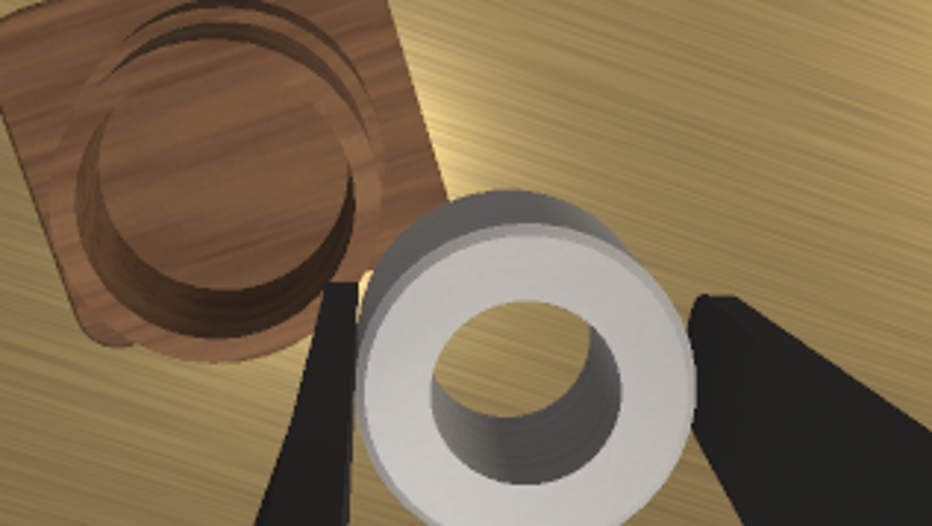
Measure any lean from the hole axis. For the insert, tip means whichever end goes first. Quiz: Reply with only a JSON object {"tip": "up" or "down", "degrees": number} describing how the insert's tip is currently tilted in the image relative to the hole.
{"tip": "down", "degrees": 3}

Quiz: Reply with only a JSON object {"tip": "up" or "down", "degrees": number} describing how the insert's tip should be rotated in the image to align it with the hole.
{"tip": "up", "degrees": 3}

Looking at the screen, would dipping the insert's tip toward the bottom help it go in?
No

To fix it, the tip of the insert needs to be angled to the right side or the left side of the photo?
It needs to be angled to the left side.

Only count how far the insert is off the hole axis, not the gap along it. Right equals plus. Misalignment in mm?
34.6 mm

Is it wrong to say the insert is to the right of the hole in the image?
No

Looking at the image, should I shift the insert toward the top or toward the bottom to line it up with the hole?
Shift it toward the top of the image.

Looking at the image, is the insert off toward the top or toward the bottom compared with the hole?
It's off toward the bottom of the image.
